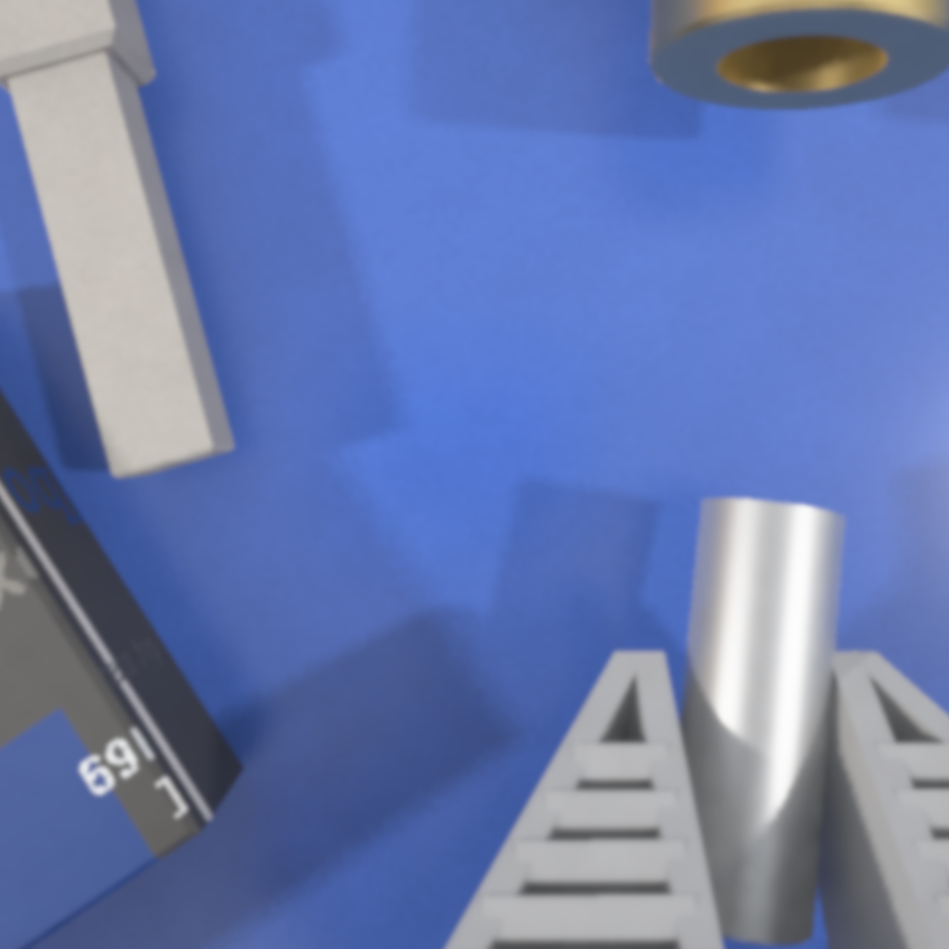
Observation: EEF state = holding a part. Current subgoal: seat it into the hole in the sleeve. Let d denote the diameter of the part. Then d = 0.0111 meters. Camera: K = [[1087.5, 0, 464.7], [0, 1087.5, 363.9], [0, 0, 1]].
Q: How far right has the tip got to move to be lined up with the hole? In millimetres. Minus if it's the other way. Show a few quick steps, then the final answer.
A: Tip at (772, 509), hole at (800, 65)
Gap along the axis ≈ 34.3 mm
Pushed straight in, it lands at (783, 90)
Its miss has a component of 16.0 px left
Scale that way ≈ 13.09 px/mm
Offset = 16.0 / 13.09 = 1.2 mm
Answer: 1.2

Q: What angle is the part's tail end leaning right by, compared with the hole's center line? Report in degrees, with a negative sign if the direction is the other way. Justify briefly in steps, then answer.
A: Tip at (772, 509)
30 mm back along its center line: (736, 907)
If it were straight, that would be at (761, 894)
The difference has a component of 23.8 px left
At about 13.65 px/mm, that's 23.8 / 13.65 = 1.7 mm
Its tail end leans asin(1.7 / 30) = 3° that way, so its tip points right
Answer: -3

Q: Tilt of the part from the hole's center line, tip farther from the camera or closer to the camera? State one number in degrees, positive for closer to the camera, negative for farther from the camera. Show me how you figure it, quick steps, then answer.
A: If it were straight, the part would be seen about 93° from end-on
It's seen about 84° from end-on
Its tail end leans 93 - 84 = 9° closer to the camera, so its tip points farther from the camera
Answer: -9

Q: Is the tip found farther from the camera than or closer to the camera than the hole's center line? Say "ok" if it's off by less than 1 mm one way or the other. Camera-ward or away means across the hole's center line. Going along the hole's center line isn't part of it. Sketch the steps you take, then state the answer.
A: Tip at (772, 509), hole at (800, 65)
Gap along the axis ≈ 34.3 mm
Pushed straight in, it lands at (783, 90)
Its miss has a component of 24.5 px farther from the camera
Scale that way ≈ 4.19 px/mm
Offset = 24.5 / 4.19 = 5.8 mm
Answer: farther
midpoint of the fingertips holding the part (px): (730, 696)
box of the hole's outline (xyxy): [717, 34, 887, 92]
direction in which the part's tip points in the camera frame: [0.14, -0.97, 0.19]
